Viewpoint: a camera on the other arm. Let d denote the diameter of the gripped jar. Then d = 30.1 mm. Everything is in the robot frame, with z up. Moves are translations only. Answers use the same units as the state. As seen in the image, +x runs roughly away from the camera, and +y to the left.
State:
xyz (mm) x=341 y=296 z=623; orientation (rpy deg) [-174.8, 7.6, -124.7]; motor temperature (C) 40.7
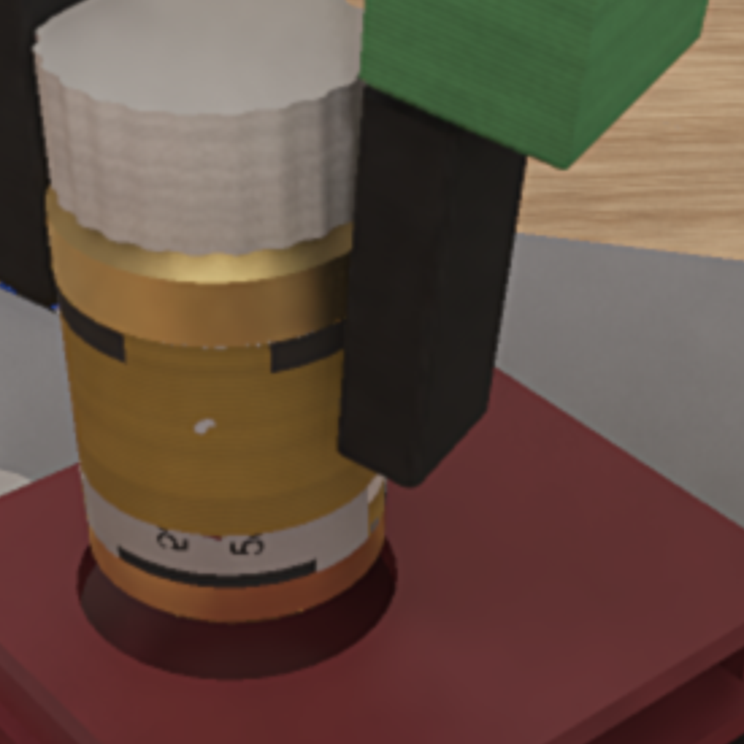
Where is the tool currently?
x=341 y=296 z=623
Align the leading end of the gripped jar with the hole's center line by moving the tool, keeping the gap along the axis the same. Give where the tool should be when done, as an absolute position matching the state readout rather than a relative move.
x=340 y=296 z=623
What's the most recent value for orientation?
[-174.8, 7.6, -124.7]
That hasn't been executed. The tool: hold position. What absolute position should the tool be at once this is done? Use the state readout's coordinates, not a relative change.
x=341 y=296 z=623
